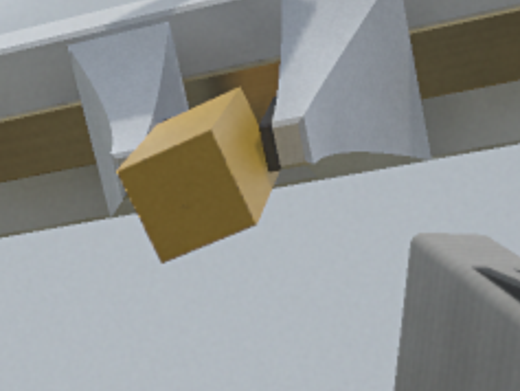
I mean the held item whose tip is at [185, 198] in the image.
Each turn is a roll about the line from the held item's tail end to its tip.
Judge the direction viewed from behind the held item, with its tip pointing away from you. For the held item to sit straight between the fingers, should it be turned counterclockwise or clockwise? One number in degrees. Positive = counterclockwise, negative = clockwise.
+13
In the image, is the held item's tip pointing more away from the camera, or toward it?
toward
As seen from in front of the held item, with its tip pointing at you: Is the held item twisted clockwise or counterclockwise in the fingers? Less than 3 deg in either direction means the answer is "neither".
counterclockwise
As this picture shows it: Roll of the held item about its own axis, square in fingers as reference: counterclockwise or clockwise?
counterclockwise
